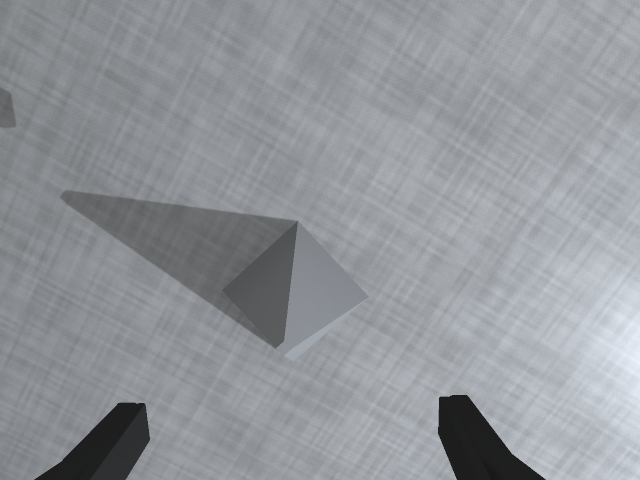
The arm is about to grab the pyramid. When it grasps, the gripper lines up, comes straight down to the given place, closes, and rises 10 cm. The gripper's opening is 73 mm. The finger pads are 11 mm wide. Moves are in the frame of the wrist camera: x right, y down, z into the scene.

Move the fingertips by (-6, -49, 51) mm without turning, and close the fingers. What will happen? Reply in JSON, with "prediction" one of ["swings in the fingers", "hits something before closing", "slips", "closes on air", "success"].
{"prediction": "closes on air"}
